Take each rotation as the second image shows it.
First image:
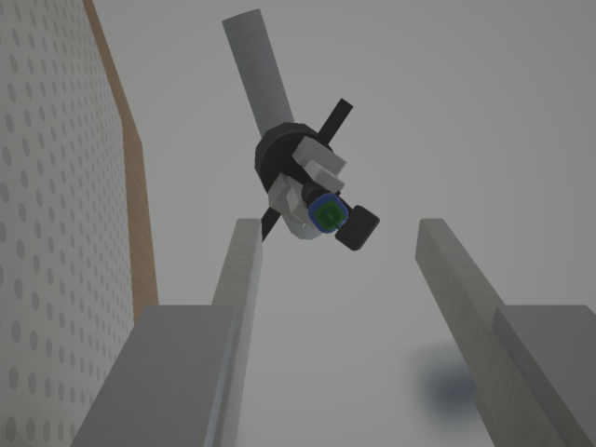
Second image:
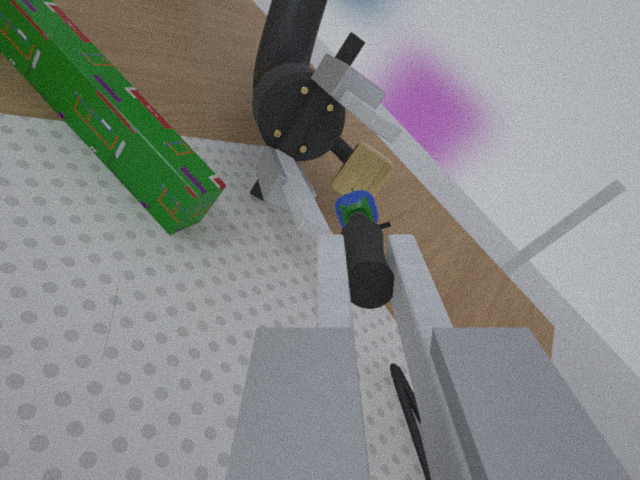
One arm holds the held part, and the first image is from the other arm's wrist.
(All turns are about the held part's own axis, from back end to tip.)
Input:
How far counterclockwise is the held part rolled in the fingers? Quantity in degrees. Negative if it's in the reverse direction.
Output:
19
